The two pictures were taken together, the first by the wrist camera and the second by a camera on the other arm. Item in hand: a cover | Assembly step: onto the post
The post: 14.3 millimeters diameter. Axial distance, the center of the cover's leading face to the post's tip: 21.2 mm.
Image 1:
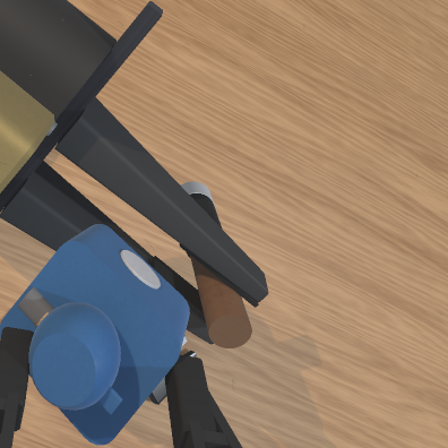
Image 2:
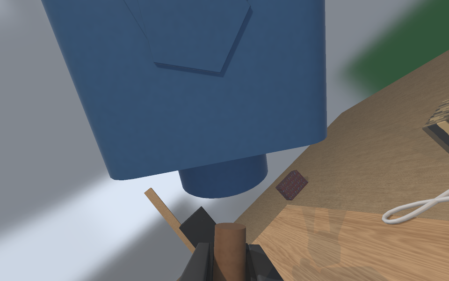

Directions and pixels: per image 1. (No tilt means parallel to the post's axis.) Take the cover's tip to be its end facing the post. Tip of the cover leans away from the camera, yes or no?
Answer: Yes
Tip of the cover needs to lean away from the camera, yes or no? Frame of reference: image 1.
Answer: No
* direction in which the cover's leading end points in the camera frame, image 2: [0.17, 0.94, 0.29]
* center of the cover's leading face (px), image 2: [224, 174]
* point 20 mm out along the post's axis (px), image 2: [231, 181]
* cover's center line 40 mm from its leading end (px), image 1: [77, 350]
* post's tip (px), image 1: [230, 331]
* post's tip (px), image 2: [230, 225]
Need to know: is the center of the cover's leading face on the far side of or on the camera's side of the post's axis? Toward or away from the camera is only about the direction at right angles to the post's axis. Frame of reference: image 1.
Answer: camera's side
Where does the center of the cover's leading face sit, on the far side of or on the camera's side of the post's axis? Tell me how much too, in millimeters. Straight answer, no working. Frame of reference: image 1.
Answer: camera's side, 41.1 mm
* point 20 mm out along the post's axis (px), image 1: [246, 387]
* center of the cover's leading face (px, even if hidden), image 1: [118, 294]
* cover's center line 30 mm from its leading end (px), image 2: [194, 15]
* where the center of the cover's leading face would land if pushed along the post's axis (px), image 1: [115, 243]
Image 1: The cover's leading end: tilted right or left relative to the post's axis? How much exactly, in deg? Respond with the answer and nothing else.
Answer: right, 9°
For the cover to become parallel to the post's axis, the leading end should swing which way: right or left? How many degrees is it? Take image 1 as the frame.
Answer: left, 9°
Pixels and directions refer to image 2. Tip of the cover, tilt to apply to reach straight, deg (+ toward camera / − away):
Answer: 29°
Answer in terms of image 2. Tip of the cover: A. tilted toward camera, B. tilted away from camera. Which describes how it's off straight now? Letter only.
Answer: B
